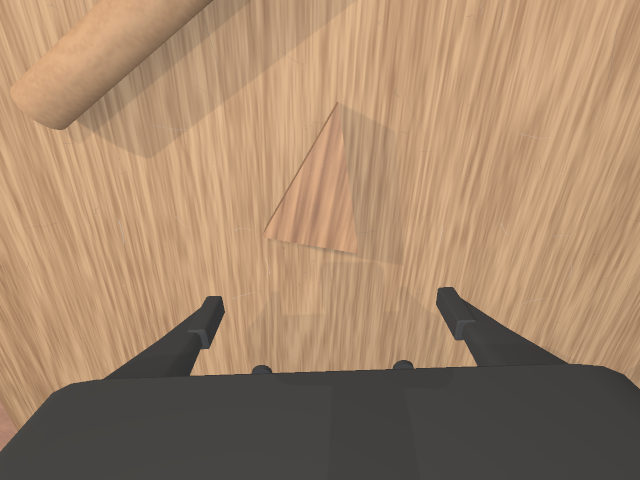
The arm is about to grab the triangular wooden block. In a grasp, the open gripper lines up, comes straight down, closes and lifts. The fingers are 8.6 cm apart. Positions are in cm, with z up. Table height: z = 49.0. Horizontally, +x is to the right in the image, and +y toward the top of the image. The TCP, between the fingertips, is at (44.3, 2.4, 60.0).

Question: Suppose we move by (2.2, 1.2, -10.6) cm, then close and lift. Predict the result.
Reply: A finger hits the triangular wooden block on the way in.

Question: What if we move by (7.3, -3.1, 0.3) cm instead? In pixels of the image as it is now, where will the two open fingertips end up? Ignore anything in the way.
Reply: (395, 367) and (594, 360)

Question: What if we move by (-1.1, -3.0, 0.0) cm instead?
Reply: (207, 359) and (400, 353)

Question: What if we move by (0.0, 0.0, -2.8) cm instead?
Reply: (239, 269) and (417, 262)

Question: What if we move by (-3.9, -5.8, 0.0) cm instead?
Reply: (158, 402) and (336, 397)

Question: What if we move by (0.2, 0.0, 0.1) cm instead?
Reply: (229, 305) and (443, 297)

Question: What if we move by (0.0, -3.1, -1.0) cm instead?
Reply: (237, 345) and (419, 338)

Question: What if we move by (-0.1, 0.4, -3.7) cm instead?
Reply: (241, 253) and (412, 246)
